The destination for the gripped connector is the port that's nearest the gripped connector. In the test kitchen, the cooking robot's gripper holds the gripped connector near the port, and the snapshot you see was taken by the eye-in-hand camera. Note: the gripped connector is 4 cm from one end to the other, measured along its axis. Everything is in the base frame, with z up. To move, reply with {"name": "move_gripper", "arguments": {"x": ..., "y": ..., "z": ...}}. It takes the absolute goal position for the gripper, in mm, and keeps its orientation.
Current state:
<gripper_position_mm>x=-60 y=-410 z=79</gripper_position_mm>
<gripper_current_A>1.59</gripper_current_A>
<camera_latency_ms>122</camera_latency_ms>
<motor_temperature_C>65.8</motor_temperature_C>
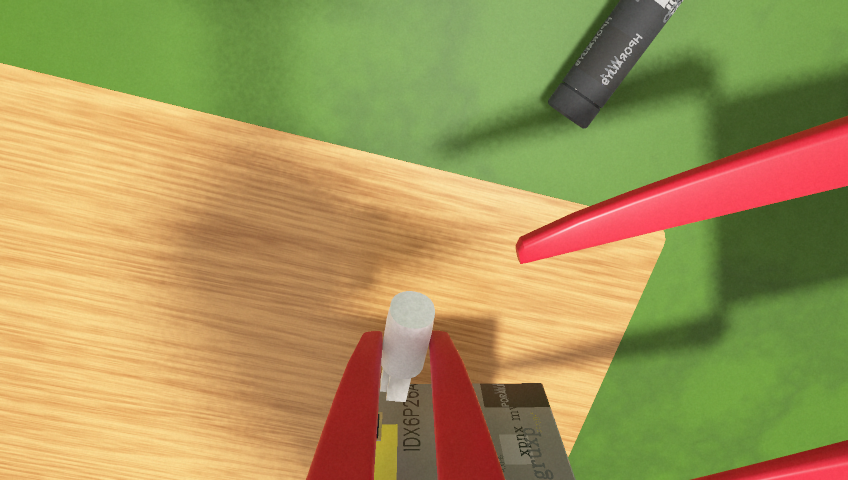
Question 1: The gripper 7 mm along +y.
{"name": "move_gripper", "arguments": {"x": -60, "y": -403, "z": 79}}
